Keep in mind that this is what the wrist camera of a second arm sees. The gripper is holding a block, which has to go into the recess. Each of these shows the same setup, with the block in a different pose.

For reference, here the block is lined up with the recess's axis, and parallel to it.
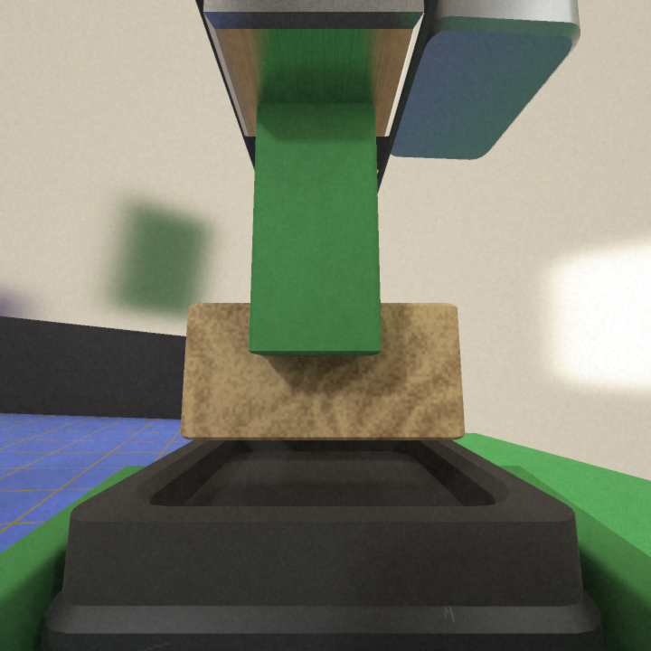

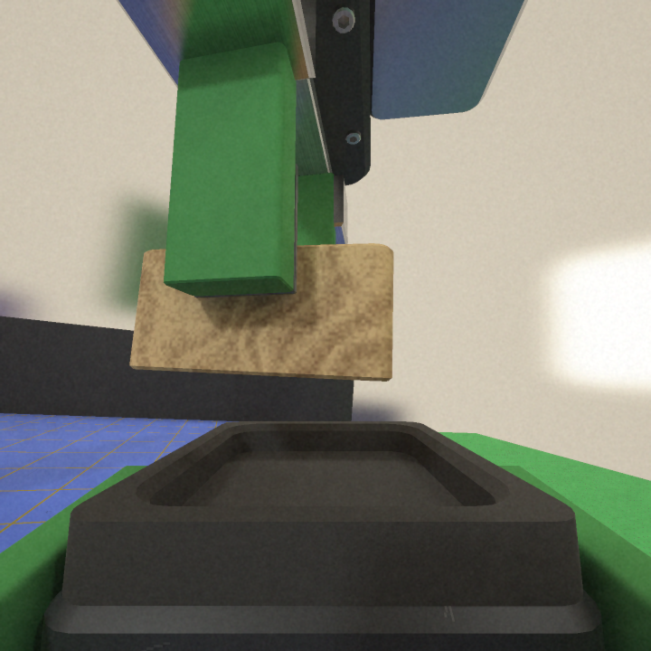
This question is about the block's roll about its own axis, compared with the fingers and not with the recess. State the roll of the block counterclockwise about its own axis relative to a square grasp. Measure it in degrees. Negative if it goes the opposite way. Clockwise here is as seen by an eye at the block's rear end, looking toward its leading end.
0.0
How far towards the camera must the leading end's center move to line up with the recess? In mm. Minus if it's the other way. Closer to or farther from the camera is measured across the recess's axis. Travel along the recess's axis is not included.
0.9
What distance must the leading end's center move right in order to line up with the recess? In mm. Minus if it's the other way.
9.1
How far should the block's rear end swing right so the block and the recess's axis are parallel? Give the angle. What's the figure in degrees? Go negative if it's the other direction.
-2.5
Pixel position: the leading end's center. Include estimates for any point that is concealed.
[286, 373]
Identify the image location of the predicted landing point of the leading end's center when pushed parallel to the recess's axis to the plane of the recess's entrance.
[285, 447]
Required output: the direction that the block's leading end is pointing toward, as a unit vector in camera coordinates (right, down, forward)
[-0.04, 0.99, -0.13]

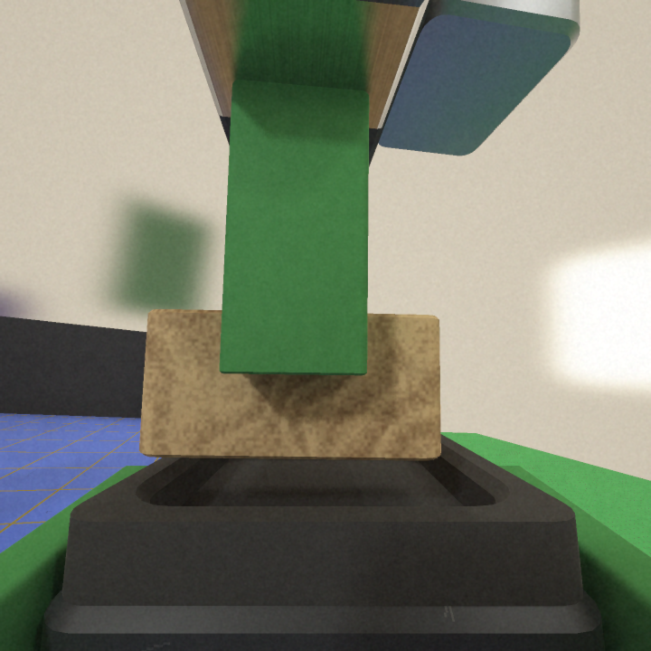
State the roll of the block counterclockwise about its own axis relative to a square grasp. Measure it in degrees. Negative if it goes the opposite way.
-3.6
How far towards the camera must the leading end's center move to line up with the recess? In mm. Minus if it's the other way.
-2.3
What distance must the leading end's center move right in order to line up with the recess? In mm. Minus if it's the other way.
5.5
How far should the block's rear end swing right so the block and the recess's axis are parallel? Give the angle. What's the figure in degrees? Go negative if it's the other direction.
-1.0
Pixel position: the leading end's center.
[299, 421]
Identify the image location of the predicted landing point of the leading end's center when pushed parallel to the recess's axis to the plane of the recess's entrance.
[299, 450]
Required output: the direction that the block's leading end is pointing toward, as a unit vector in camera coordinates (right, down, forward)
[-0.02, 1.00, -0.08]

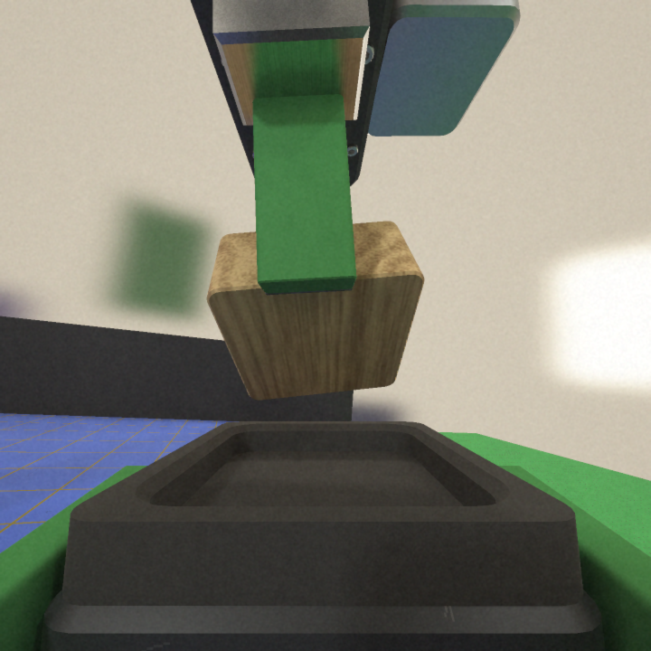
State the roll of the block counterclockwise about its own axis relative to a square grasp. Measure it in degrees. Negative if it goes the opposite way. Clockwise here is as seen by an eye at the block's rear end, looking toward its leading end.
2.1
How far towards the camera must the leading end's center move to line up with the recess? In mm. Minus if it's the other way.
7.4
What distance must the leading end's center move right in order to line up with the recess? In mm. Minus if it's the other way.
0.4
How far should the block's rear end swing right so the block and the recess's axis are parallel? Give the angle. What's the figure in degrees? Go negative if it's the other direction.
5.7
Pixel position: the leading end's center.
[321, 350]
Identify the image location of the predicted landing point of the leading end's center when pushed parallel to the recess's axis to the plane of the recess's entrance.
[320, 440]
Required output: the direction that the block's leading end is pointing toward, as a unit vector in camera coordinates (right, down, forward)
[0.10, 0.74, -0.66]

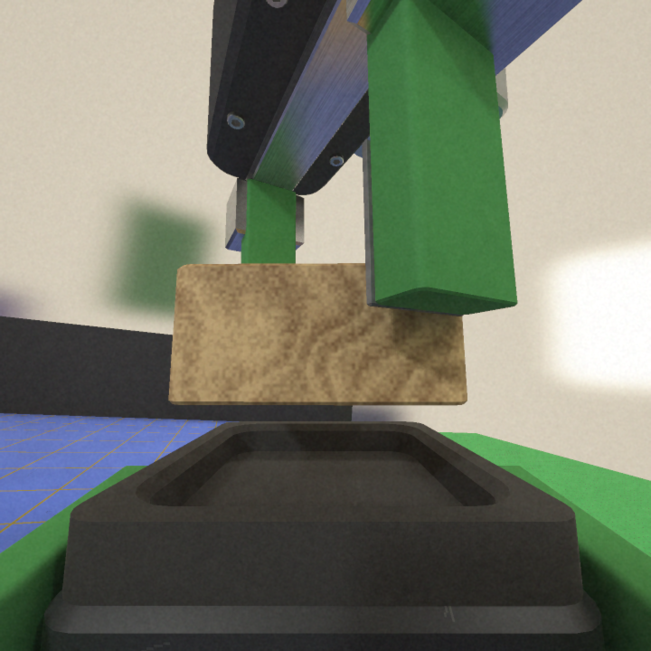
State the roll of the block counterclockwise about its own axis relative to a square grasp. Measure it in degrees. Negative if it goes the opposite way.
-29.5
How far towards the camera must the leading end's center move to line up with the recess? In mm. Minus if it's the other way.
-3.2
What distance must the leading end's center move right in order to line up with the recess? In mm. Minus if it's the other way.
0.6
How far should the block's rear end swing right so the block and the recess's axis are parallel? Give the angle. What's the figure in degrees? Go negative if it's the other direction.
0.0
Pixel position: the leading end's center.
[320, 392]
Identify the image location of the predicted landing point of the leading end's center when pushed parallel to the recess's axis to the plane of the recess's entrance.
[320, 451]
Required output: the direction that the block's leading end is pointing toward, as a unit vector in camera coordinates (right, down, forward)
[0.00, 0.99, -0.13]

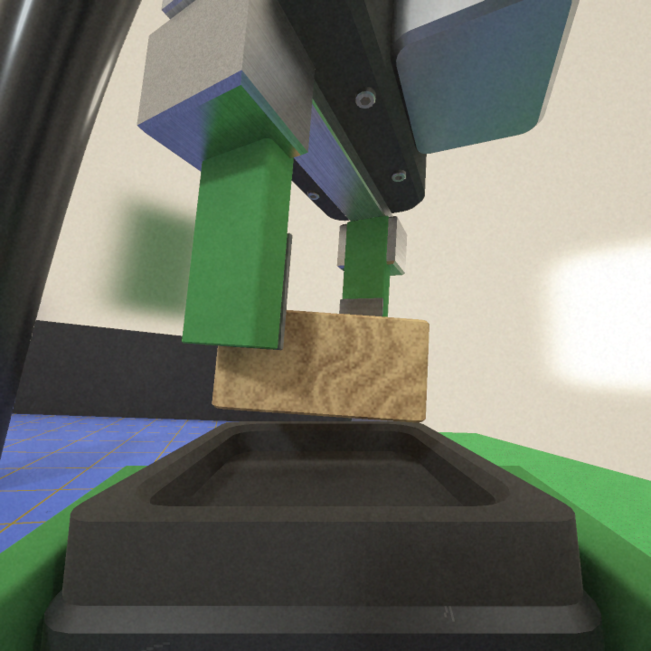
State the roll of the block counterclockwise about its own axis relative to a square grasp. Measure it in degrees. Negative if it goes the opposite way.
28.5
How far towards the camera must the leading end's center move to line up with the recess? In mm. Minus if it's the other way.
16.5
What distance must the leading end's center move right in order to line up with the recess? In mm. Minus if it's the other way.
1.0
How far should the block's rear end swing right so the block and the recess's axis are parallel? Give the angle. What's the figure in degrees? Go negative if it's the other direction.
-4.1
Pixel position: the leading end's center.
[319, 399]
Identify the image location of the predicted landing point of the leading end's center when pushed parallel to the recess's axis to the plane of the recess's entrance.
[319, 432]
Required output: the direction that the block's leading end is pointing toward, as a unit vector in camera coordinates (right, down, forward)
[-0.07, 0.99, -0.09]
